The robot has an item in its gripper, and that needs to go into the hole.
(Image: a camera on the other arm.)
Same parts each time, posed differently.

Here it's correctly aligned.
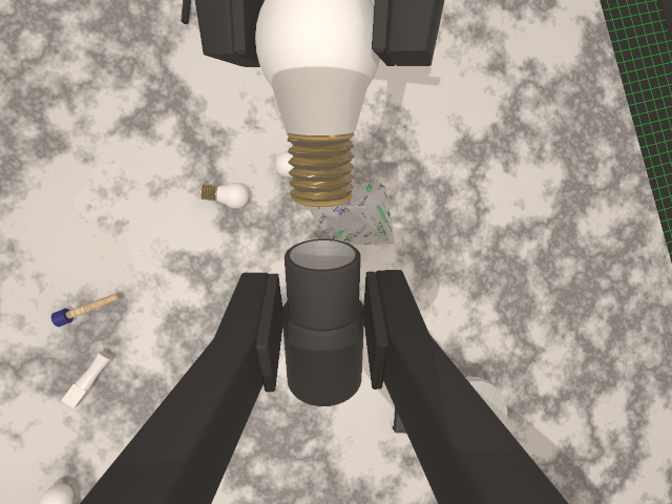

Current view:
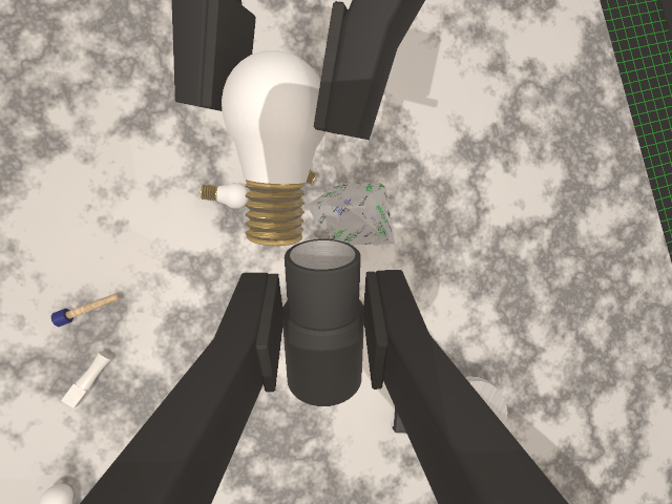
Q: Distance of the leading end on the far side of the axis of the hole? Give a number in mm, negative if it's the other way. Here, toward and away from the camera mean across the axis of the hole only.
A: 5.1
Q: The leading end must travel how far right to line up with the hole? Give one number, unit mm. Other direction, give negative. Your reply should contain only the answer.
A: 11.2
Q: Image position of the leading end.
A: [274, 238]

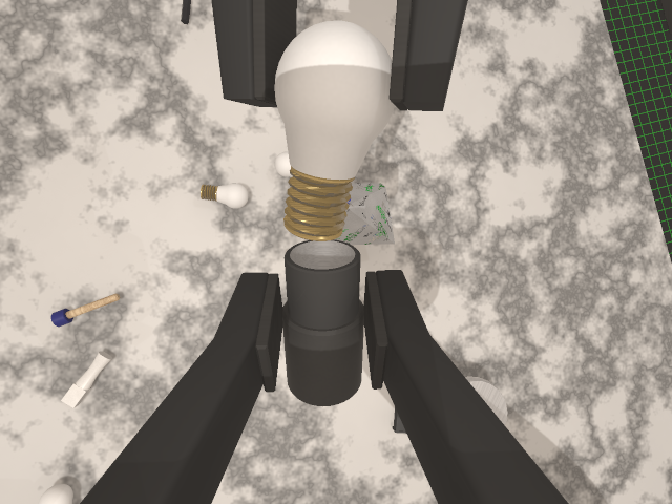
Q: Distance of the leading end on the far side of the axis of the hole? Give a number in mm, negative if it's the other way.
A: 0.2
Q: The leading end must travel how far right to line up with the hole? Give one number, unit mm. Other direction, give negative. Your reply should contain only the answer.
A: 2.0
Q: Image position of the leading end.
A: [313, 228]

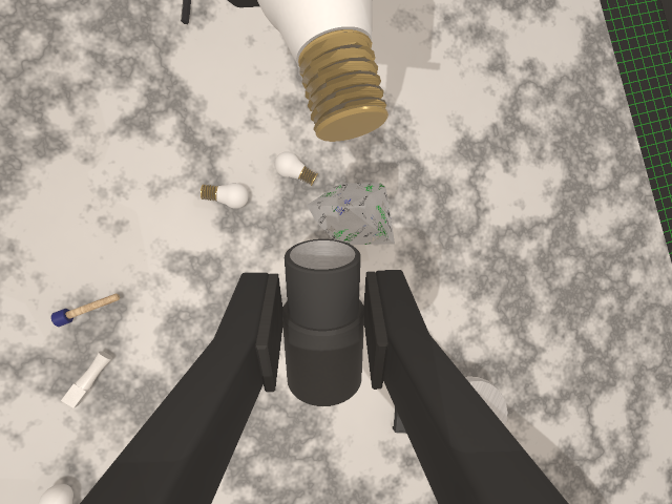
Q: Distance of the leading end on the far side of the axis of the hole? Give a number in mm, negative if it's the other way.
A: -7.6
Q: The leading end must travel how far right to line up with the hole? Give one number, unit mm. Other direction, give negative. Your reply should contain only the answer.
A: -6.0
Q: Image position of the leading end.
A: [352, 127]

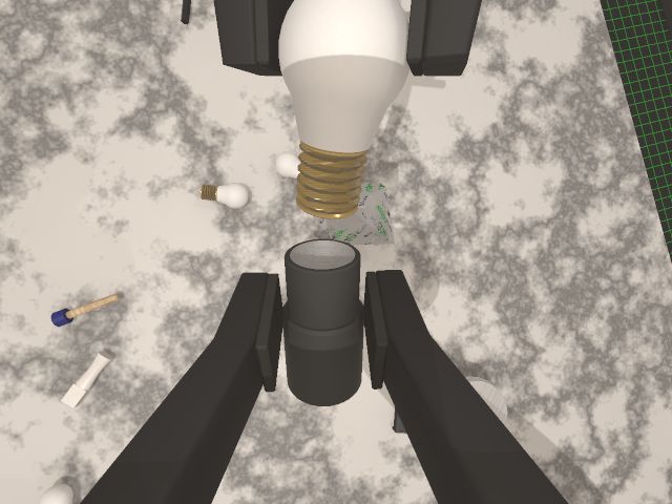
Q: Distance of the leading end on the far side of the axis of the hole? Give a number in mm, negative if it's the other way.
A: -1.2
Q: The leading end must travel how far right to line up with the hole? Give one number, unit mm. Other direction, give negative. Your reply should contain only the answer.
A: -1.1
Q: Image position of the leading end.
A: [327, 205]

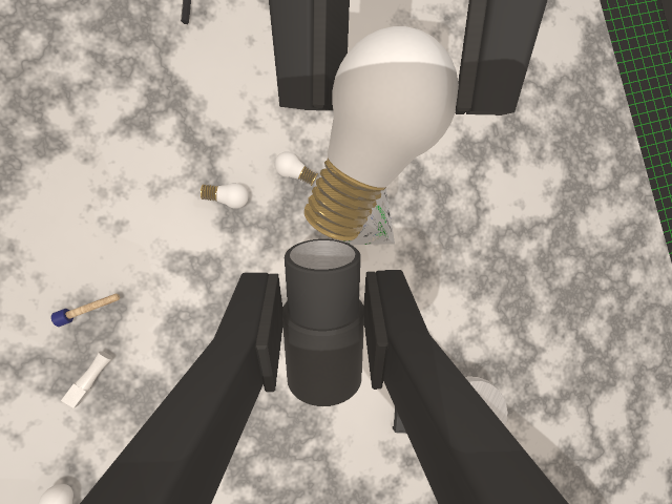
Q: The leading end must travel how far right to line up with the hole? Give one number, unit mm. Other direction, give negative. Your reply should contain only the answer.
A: -2.0
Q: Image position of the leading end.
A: [330, 223]

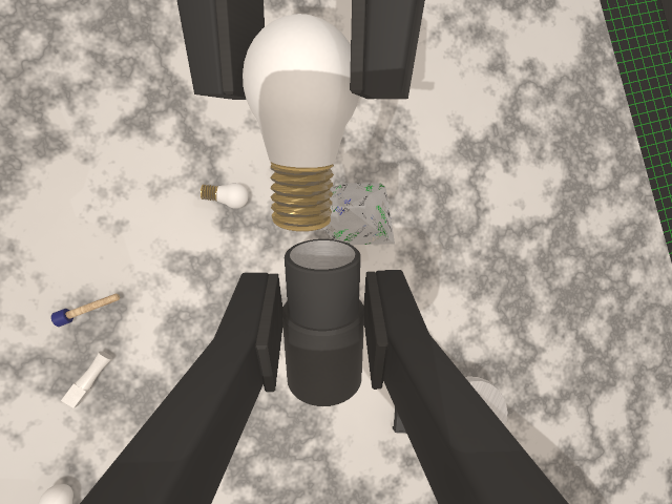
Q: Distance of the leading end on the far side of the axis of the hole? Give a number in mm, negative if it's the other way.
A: 2.7
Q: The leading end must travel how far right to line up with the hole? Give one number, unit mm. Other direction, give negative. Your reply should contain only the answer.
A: 4.6
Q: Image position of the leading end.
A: [301, 220]

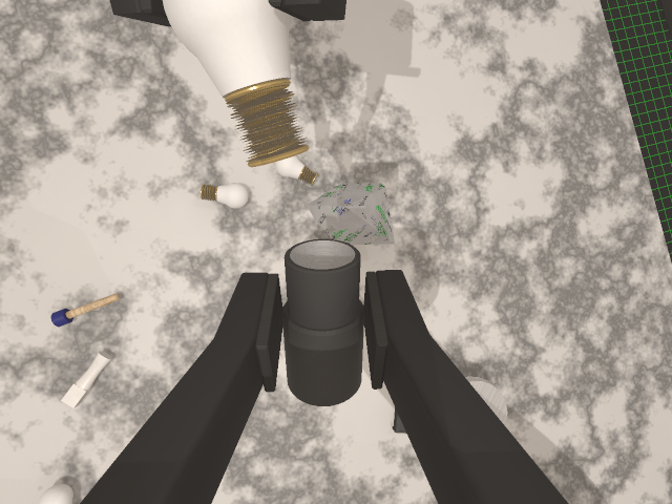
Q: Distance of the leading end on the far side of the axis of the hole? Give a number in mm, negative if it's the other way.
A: 2.1
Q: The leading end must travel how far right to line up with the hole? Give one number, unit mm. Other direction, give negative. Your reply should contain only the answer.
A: 8.7
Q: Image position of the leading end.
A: [279, 158]
